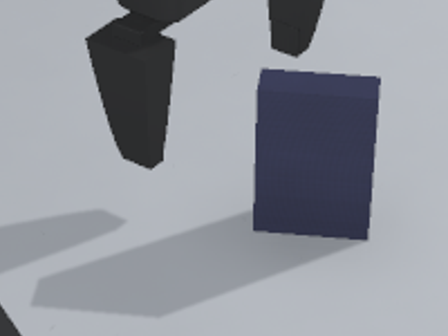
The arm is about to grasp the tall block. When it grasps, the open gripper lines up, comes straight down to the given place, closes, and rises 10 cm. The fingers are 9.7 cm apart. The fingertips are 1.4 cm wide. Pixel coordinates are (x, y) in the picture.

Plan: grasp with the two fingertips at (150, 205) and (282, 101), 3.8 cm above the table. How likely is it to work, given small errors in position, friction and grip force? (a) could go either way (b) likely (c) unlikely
c
